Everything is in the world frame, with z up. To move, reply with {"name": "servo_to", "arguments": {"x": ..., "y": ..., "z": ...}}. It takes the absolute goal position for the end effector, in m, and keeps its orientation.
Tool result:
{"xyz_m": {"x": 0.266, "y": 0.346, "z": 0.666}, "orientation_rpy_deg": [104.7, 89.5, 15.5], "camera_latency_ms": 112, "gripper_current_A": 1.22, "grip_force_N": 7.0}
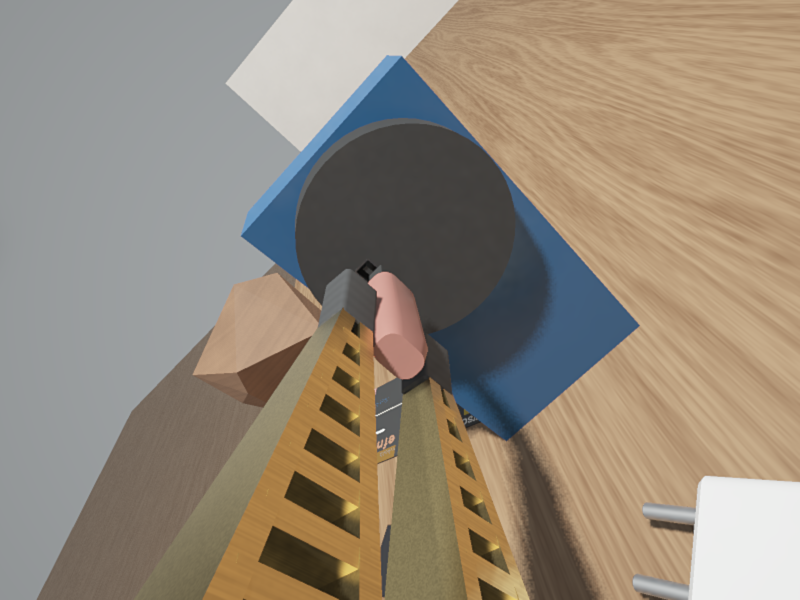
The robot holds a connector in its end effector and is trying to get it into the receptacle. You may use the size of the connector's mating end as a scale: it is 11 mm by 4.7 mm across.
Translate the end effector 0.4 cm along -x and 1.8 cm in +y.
{"name": "servo_to", "arguments": {"x": 0.262, "y": 0.364, "z": 0.666}}

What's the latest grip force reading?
7.0 N
